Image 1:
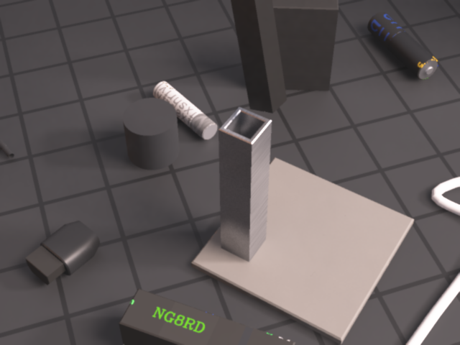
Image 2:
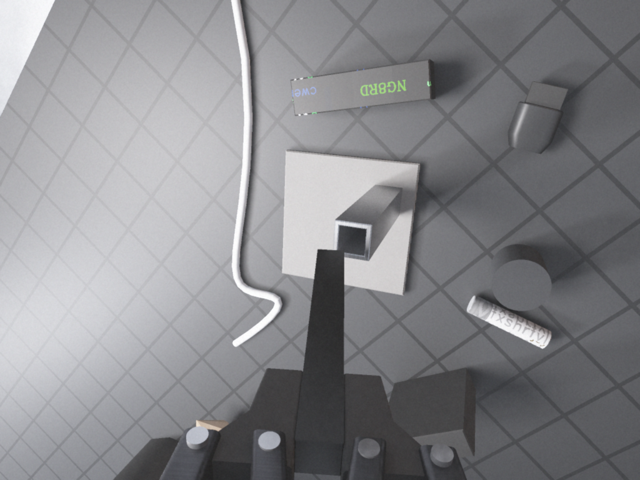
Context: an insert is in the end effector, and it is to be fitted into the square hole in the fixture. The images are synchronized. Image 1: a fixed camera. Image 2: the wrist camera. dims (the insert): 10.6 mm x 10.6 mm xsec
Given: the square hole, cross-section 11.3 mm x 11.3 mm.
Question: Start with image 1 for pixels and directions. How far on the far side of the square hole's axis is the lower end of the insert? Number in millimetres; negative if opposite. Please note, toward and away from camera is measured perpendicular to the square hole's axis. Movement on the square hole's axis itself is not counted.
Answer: +3.3

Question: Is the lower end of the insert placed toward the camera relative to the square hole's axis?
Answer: no

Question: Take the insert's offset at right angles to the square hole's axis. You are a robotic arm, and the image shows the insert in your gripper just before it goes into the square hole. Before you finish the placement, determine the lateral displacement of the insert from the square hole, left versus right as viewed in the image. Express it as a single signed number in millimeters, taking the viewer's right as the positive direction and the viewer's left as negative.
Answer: +8.9 mm

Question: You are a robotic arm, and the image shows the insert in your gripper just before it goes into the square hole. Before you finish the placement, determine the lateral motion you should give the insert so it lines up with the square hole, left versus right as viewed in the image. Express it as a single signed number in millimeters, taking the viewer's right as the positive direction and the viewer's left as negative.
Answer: -8.9 mm

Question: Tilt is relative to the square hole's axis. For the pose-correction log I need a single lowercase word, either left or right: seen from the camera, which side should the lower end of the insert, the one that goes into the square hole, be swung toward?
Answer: left

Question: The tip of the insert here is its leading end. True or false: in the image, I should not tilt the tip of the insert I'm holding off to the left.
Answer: False

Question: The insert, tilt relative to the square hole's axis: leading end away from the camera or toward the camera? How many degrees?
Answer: toward, 14°
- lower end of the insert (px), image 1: (268, 105)
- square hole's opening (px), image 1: (245, 124)
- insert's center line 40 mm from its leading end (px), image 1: (253, 9)
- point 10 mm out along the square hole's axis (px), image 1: (245, 106)
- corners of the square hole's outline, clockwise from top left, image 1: (240, 110), (264, 121), (250, 138), (225, 127)
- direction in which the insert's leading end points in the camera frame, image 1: [0.17, 0.82, 0.55]
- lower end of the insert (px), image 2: (330, 261)
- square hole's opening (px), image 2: (351, 240)
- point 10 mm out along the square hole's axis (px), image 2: (345, 248)
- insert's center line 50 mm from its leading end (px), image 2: (325, 341)
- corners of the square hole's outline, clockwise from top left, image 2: (339, 225), (366, 229), (364, 256), (337, 251)
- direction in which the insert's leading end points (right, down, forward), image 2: [0.05, -0.44, 0.90]
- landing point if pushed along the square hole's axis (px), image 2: (335, 255)
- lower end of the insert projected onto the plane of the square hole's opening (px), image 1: (267, 119)
